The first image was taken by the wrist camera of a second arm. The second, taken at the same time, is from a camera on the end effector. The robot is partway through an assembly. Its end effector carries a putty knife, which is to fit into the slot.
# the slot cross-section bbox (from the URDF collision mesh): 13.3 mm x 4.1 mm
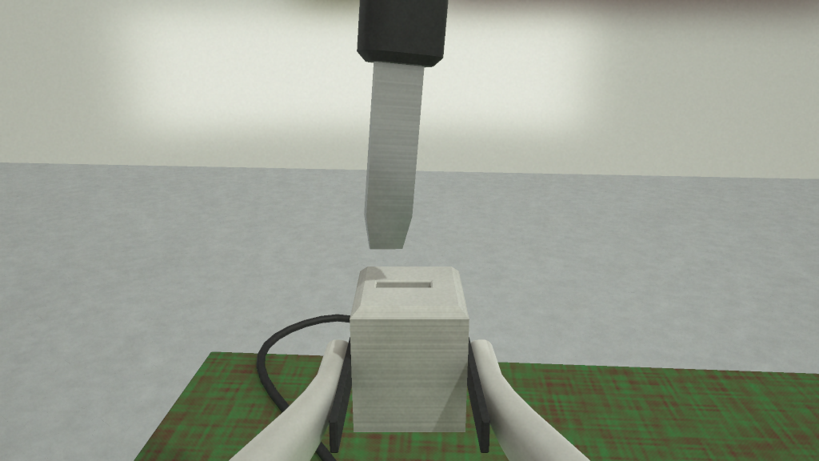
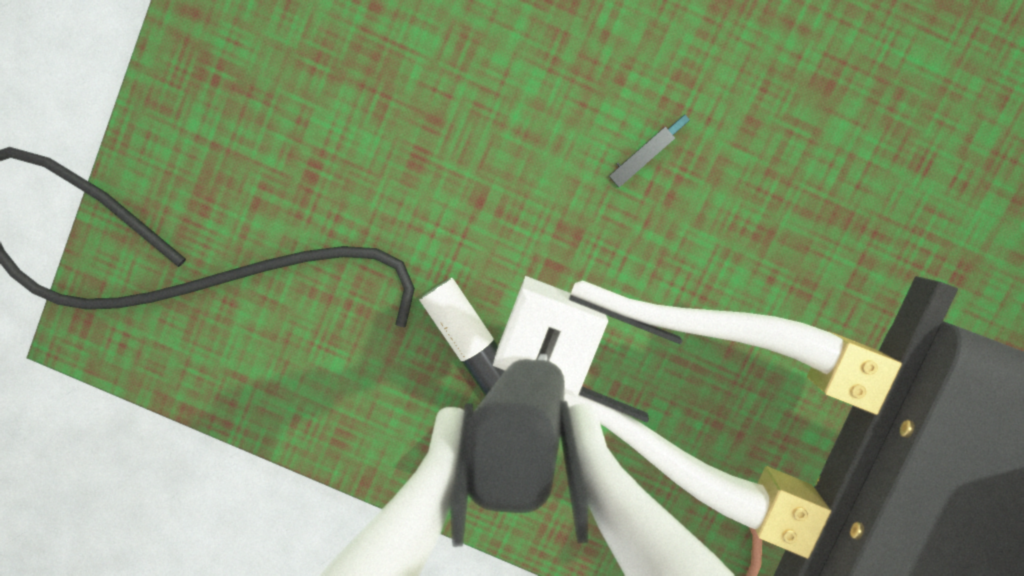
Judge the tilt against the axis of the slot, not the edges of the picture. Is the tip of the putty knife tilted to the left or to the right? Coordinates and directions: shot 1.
The tip is tilted to the left.
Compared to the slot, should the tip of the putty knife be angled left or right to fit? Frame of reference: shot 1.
Right.
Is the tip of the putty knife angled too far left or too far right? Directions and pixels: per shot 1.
Too far left
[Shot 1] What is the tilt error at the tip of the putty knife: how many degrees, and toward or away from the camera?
5° toward the camera
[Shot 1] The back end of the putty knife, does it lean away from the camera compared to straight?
Yes
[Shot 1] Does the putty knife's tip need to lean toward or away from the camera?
It needs to lean away from the camera.
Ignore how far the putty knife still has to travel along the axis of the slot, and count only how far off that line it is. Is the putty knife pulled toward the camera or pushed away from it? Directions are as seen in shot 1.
pulled
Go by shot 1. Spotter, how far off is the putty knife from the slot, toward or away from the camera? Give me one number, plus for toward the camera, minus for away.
+0.7 mm
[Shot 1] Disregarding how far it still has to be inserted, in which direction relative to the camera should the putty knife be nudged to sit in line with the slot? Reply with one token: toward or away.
away
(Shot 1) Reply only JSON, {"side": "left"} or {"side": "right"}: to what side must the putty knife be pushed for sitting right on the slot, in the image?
{"side": "right"}
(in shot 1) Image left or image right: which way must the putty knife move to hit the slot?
Image right
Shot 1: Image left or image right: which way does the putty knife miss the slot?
Image left
